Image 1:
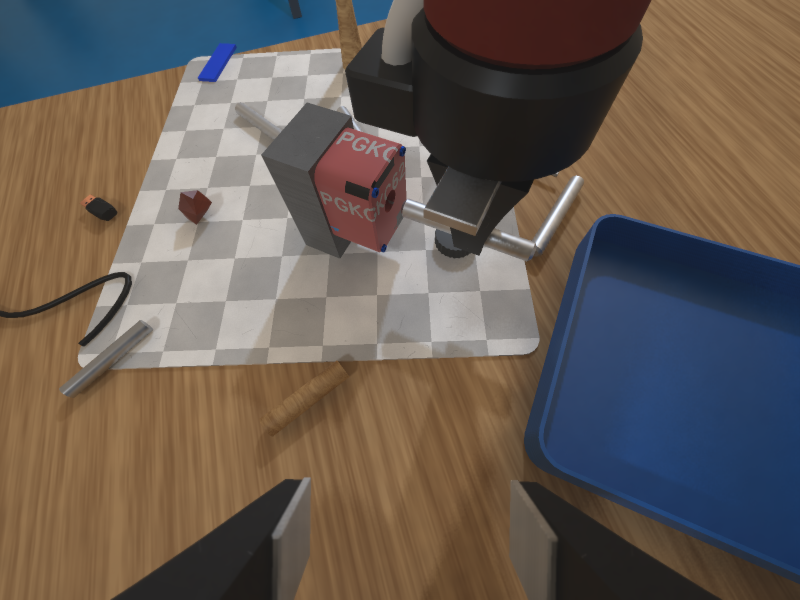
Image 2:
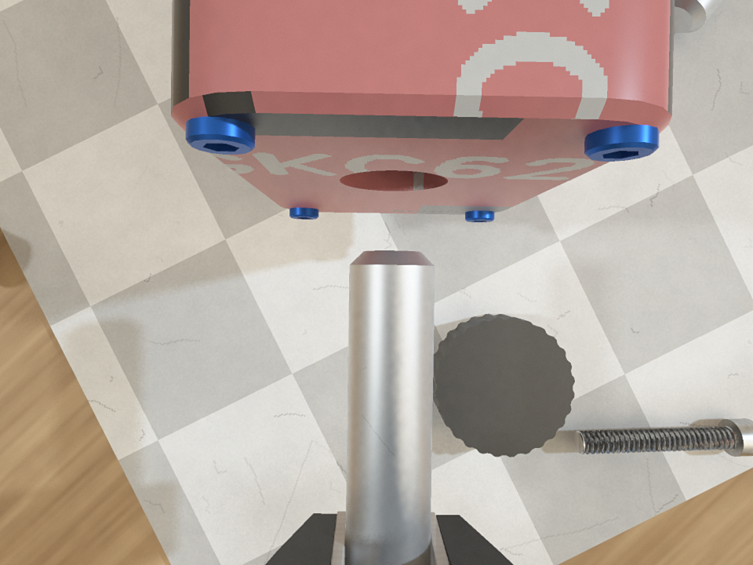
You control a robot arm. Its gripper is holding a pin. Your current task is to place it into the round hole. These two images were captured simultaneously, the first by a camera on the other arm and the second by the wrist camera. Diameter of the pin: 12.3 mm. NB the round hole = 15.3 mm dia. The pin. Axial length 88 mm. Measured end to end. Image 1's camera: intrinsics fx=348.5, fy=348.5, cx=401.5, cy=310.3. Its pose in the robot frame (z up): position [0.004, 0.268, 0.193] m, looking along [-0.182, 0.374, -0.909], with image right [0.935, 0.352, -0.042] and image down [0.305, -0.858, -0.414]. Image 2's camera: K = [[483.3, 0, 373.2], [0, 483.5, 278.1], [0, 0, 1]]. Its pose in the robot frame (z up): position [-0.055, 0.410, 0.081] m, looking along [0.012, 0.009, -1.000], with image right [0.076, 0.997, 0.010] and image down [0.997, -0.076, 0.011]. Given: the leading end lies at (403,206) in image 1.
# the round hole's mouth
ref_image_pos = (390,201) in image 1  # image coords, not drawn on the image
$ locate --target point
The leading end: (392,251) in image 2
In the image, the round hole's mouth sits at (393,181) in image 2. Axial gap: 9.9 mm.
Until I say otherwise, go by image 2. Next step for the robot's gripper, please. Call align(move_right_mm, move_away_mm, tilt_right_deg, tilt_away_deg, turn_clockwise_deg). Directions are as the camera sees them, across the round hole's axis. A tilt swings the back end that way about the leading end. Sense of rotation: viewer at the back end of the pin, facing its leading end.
align(0.0, -1.0, 0, 0, 0)
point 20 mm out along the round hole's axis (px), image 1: (417,210)
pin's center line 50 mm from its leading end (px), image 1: (474,232)
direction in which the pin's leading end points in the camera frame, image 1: [-0.90, -0.38, 0.21]
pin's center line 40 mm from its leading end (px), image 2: (388,527)
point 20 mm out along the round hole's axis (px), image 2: (391,322)
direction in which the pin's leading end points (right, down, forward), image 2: [0.01, -1.00, -0.01]
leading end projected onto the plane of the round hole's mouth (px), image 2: (393,183)
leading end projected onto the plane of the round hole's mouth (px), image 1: (390,202)
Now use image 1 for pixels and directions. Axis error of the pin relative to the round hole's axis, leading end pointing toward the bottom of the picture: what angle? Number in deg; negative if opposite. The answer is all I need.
0
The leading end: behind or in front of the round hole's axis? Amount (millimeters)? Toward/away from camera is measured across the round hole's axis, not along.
behind, 0.8 mm
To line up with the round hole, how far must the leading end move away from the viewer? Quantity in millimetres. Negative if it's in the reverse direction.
-0.8
